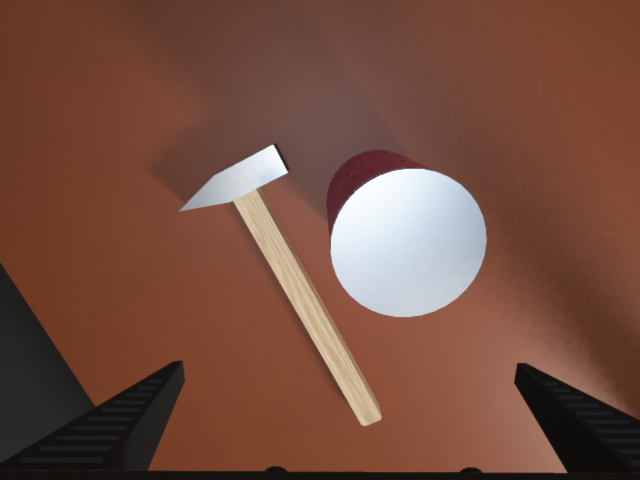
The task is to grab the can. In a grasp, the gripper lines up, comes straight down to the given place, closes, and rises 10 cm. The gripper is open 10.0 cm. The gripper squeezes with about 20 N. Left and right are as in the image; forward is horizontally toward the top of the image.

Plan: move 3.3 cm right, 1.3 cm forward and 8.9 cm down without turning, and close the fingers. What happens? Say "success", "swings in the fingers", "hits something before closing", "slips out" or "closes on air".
success

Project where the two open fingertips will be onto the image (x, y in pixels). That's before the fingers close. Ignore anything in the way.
(302, 241) and (501, 242)

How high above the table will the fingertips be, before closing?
9.9 cm

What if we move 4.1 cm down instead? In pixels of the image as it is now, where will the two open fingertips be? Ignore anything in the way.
(216, 308) and (467, 310)

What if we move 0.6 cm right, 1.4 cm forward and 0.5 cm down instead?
(202, 322) and (533, 325)

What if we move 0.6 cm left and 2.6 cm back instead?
(173, 439) and (486, 441)
